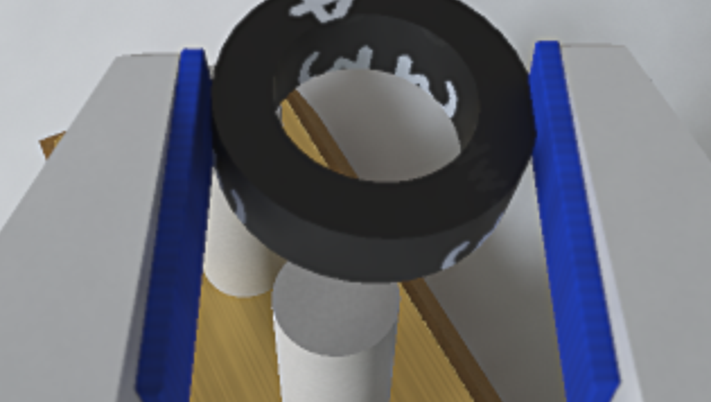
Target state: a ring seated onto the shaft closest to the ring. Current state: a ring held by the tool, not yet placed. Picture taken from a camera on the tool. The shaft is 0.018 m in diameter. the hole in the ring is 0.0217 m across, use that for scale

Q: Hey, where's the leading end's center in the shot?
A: [365, 144]
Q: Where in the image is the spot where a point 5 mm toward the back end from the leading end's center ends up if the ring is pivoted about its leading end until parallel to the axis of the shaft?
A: [366, 116]
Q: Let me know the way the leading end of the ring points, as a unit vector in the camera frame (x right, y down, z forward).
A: [-0.11, 0.60, 0.79]
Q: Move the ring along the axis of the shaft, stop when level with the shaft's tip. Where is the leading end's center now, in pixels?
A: [359, 299]
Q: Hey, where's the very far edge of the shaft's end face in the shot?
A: [337, 241]
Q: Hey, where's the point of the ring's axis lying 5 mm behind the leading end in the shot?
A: [371, 118]
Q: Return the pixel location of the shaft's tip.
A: [336, 296]
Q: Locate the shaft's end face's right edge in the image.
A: [400, 297]
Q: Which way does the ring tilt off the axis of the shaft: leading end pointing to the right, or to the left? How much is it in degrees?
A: left, 5.7°
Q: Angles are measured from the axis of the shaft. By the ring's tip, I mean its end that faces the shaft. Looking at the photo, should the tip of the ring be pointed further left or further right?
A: It should be pointed further right.
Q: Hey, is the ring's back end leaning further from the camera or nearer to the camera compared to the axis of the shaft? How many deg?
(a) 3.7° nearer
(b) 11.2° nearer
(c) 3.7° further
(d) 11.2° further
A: a
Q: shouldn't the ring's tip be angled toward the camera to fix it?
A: yes
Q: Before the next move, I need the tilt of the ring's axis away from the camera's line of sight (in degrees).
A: 34.6°
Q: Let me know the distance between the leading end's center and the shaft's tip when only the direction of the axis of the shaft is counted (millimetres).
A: 35.4 mm
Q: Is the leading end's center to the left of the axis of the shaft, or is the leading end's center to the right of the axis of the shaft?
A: right
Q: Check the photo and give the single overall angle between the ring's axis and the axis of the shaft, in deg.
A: 6.8°
